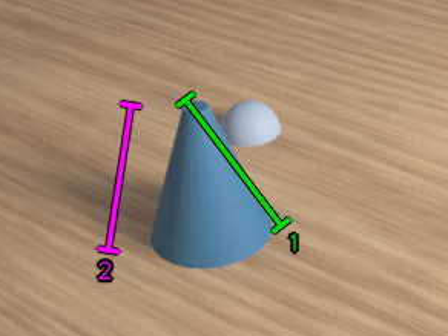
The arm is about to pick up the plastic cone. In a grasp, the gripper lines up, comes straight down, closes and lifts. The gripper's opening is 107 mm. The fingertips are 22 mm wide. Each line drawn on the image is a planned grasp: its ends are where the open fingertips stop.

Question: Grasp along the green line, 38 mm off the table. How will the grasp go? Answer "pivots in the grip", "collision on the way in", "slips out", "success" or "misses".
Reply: success
